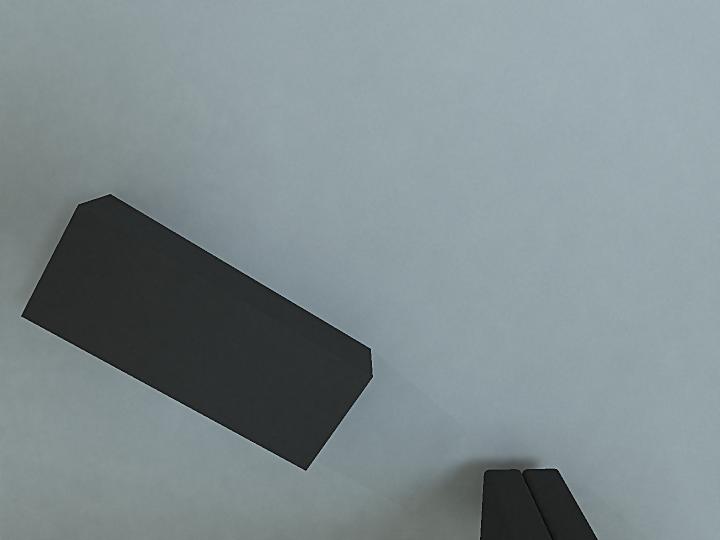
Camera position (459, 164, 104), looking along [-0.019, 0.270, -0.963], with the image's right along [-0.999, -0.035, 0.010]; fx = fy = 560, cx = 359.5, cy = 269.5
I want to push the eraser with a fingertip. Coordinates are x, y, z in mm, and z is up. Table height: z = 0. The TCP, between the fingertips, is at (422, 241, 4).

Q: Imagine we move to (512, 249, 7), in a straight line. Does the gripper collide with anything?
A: No
